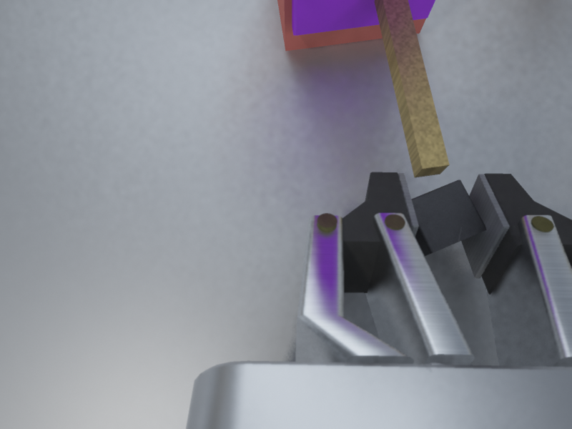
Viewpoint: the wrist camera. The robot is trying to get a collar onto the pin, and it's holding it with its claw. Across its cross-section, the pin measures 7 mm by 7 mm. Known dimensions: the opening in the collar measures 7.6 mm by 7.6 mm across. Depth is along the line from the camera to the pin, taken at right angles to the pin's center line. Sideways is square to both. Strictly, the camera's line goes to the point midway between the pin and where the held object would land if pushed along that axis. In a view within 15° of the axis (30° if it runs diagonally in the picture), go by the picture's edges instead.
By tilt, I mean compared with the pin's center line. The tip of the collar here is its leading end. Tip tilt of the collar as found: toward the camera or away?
As found, the tip is tilted 6° toward the camera.
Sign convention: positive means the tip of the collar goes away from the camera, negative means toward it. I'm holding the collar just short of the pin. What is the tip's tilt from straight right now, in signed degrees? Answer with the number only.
-6
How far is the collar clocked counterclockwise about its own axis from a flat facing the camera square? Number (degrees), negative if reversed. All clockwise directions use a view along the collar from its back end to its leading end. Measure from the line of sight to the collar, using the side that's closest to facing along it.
-23
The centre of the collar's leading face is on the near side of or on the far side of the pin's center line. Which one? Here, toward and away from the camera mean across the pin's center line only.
far side
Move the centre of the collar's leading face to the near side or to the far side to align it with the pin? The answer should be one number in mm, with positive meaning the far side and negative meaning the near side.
-8
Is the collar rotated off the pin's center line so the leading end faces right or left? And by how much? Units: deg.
13 degrees left
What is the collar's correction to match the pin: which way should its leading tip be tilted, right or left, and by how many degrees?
Right, 13 degrees
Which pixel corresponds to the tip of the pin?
[431, 171]
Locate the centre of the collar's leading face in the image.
[423, 198]
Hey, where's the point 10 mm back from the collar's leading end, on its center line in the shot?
[440, 231]
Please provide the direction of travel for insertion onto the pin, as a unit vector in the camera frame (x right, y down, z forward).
[-0.14, -0.96, 0.24]
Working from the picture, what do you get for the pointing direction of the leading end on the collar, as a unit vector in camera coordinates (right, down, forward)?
[-0.38, -0.90, 0.22]
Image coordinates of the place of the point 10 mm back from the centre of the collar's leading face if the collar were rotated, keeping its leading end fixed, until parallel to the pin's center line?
[431, 233]
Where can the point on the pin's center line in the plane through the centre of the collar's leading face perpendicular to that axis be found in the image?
[435, 188]
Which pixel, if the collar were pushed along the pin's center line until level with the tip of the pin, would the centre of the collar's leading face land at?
[419, 182]
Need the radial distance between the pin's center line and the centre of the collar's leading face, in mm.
8
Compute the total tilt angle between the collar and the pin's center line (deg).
14
